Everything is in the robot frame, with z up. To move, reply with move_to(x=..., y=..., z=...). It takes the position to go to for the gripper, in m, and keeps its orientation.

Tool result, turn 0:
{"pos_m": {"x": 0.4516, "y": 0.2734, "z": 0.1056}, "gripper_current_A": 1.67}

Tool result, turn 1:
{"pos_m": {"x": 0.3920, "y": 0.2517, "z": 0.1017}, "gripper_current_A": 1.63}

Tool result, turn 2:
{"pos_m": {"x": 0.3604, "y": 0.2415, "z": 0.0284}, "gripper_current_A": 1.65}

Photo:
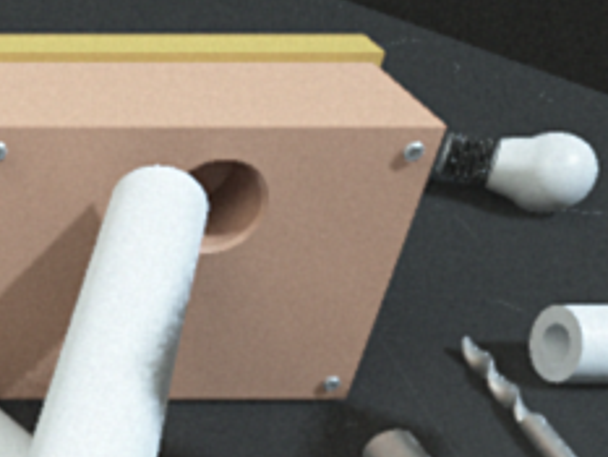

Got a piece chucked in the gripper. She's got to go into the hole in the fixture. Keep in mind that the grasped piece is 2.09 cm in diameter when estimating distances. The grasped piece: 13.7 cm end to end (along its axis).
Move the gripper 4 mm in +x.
move_to(x=0.3644, y=0.2415, z=0.0284)
